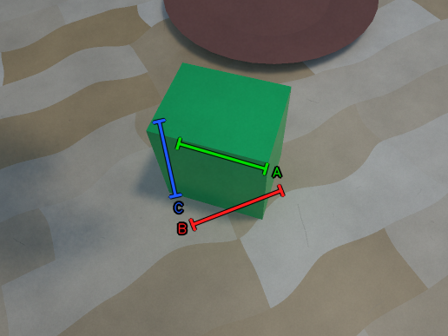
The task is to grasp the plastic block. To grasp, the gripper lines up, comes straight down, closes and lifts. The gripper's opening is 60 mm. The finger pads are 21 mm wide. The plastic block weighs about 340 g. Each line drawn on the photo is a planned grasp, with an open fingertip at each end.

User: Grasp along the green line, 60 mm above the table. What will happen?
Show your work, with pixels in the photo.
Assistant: Open fingertips: (178, 143) and (265, 168)
Way in: a finger hits the plastic block at (275, 134).
Answer: A finger hits the plastic block on the way in.
